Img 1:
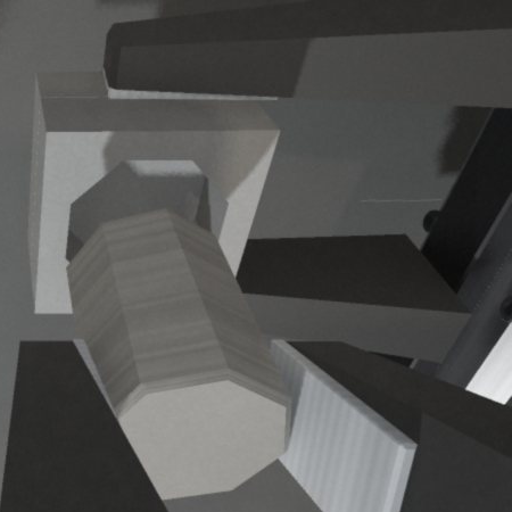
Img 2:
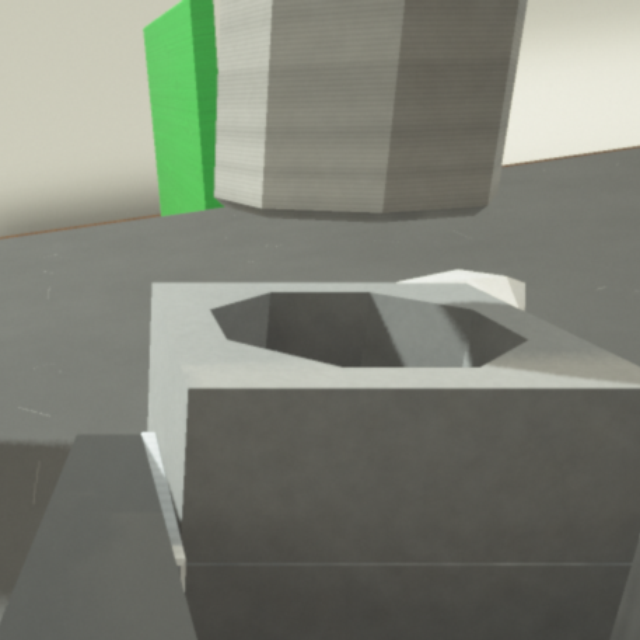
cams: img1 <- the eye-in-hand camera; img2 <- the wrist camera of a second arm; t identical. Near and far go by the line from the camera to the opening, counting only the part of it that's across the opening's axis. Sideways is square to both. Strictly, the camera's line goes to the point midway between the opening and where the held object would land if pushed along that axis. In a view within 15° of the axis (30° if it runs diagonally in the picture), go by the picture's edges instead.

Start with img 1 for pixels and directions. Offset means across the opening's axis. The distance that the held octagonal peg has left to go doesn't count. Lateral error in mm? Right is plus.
-2.5 mm
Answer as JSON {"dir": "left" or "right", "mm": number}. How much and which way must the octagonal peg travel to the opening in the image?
{"dir": "right", "mm": 2.5}
